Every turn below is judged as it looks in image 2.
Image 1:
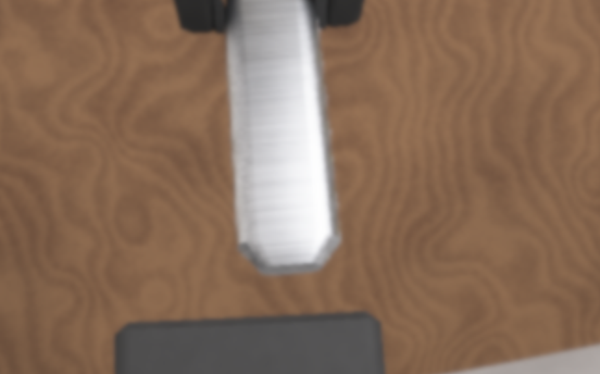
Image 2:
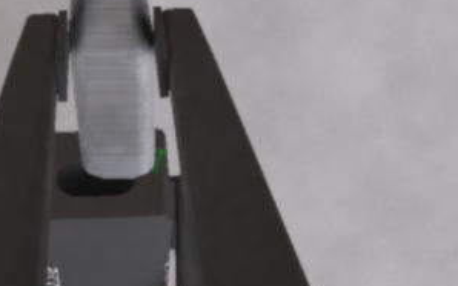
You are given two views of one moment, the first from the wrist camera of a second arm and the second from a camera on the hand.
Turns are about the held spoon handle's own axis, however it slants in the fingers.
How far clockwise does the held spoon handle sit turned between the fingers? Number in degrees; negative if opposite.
3
